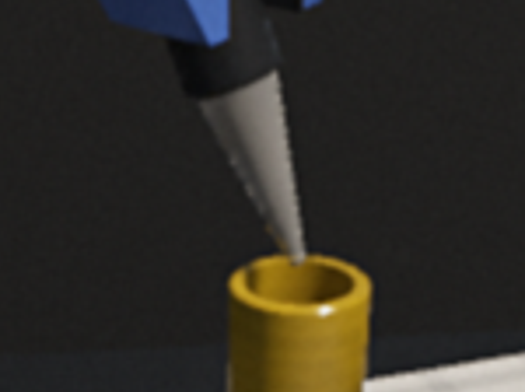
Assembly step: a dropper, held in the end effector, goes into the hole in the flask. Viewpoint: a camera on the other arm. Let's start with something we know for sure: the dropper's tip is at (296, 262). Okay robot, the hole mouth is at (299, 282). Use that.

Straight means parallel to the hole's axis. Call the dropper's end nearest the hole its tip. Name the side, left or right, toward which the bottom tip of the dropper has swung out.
right
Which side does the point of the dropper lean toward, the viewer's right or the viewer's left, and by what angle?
The viewer's right, 20°
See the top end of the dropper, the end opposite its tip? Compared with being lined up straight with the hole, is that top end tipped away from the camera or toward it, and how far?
Away from the camera, 8 degrees.
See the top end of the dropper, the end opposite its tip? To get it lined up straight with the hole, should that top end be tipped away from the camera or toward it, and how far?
Toward the camera, 8 degrees.
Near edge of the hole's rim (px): (298, 305)
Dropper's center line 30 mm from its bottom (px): (229, 67)
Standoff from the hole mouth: 2.9 mm
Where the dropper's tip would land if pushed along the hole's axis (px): (296, 280)
